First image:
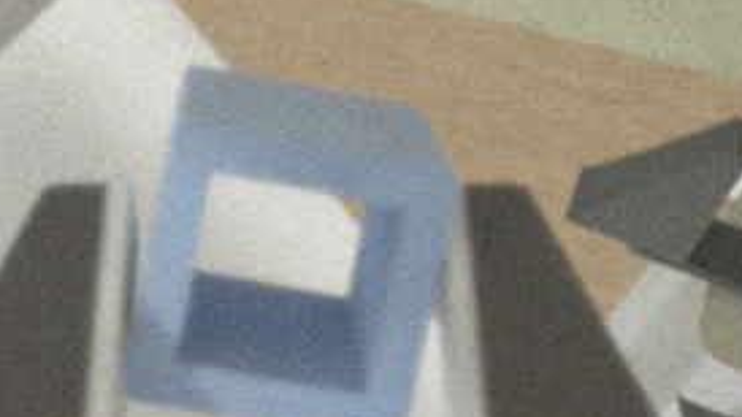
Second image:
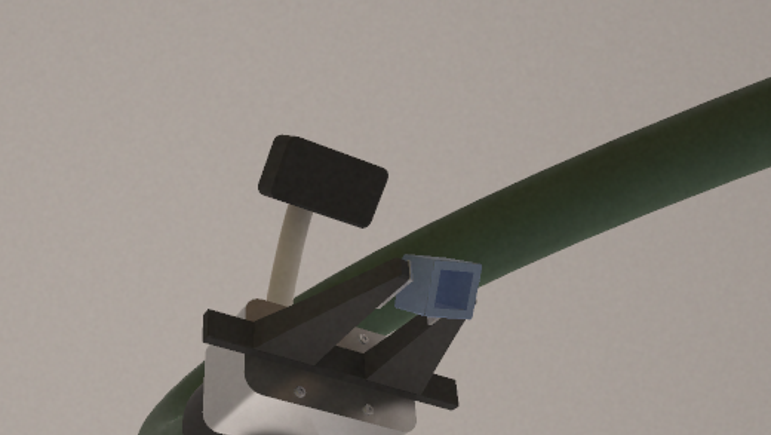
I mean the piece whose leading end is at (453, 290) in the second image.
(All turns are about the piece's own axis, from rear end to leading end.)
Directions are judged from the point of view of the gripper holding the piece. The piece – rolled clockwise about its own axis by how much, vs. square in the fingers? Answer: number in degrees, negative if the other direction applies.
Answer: 11

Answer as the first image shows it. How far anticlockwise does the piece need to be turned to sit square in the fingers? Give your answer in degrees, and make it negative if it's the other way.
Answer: 11

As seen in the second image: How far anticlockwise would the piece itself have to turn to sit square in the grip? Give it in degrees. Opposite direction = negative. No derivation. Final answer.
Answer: -11
